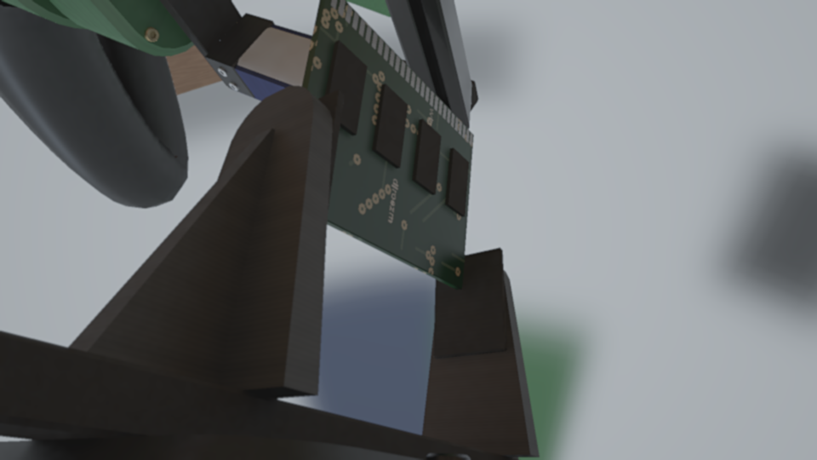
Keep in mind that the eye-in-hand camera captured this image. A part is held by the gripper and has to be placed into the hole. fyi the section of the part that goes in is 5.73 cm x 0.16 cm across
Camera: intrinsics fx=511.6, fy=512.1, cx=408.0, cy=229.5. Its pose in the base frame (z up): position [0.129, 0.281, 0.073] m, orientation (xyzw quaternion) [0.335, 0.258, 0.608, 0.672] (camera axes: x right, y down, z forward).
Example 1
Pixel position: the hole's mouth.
x=427, y=48
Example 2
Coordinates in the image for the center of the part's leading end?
x=412, y=73
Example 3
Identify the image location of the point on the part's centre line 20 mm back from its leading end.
x=402, y=154
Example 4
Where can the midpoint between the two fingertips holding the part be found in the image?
x=401, y=198
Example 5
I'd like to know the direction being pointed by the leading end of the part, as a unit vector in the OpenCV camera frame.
[0.11, -0.94, 0.32]
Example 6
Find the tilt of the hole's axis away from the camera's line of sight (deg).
43
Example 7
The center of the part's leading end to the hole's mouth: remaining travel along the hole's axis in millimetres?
10.7 mm
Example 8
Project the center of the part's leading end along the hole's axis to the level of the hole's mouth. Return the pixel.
x=416, y=39
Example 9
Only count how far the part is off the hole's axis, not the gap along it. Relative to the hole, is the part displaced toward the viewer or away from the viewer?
Toward the viewer
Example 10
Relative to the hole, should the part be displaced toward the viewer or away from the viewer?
Away from the viewer
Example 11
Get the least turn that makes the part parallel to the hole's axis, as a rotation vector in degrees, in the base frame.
[-1, -8, -1]
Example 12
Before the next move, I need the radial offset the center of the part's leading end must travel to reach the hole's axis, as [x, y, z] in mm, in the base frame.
[1.0, 2.4, 2.5]
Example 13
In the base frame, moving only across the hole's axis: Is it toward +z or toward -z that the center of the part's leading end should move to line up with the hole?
+z
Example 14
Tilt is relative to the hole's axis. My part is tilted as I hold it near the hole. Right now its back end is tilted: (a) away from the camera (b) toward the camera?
a
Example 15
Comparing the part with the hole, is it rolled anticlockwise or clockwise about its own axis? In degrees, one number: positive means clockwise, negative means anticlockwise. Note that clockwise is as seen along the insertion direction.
-18
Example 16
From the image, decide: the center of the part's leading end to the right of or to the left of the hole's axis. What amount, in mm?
2.8 mm left
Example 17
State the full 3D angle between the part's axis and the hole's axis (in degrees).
8
